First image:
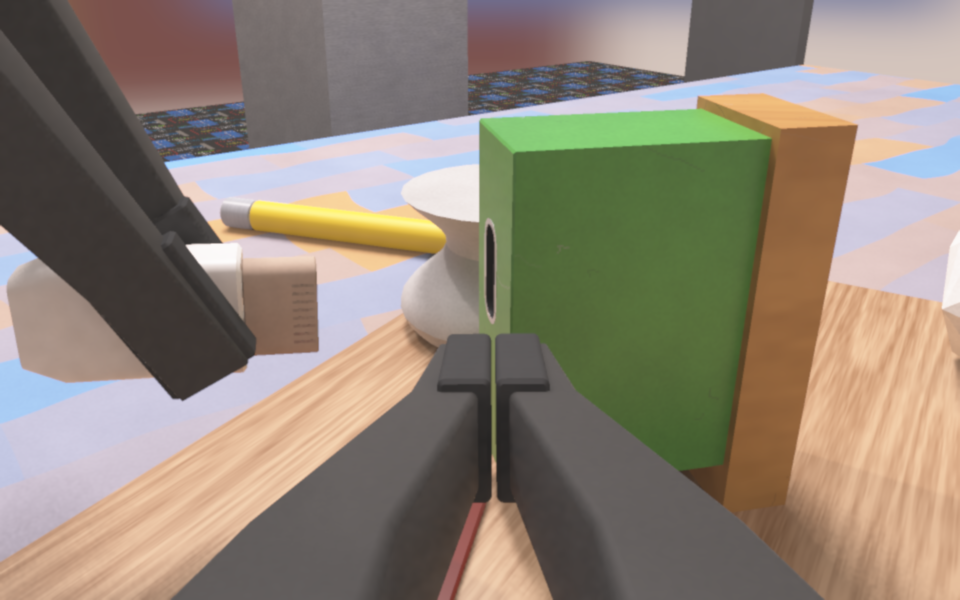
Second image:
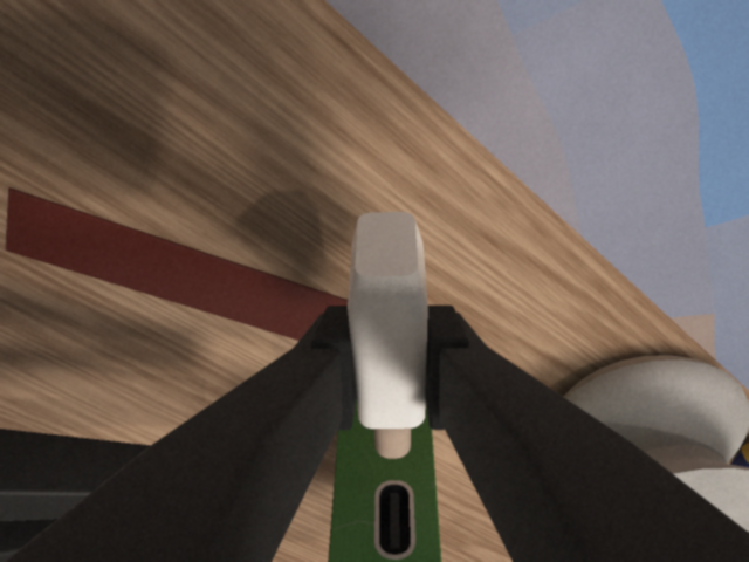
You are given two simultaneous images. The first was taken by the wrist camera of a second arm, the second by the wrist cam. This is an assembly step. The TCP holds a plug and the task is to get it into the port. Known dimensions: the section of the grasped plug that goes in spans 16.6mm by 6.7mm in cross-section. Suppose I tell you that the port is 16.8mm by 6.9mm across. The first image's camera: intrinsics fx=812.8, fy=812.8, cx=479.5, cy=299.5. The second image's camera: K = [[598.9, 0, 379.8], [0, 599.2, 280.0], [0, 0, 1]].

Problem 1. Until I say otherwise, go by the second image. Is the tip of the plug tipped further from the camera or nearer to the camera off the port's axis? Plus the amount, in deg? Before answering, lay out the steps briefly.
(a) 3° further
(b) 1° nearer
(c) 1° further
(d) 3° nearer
If it were straight, the plug would be seen about 38° from end-on
It's seen about 35° from end-on
Its back end leans 38 - 35 = 3° nearer to the camera, so its tip points further from the camera
Answer: a
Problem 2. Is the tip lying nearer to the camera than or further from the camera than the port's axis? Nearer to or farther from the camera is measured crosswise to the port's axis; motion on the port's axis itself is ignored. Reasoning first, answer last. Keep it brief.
The second image: tip at (392, 421), port at (394, 517)
The first image: tip at (317, 304), port at (490, 271)
Let g be the gap along the axis, d the offset away from the second image's camera, and s the offset to the right in the second image
s ≈ -0.2 mm
In the second image it looks 17.5 mm out along the axis: 0.49 g + 0.87 d = 17.5
In the first image it looks 29.1 mm out along the axis: 0.98 g + 0.08 d + 0.19 s = 29.1
Solving: g = 29.4 mm, d = 3.5 mm
Answer: further
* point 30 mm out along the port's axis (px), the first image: (312, 286)
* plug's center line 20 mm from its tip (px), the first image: (190, 310)
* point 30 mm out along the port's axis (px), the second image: (393, 434)
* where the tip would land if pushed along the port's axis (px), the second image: (393, 503)
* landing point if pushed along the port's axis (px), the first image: (490, 290)
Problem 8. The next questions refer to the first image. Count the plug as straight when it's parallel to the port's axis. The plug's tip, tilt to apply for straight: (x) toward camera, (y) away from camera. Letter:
x
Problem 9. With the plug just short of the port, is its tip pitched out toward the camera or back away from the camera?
Back away from the camera
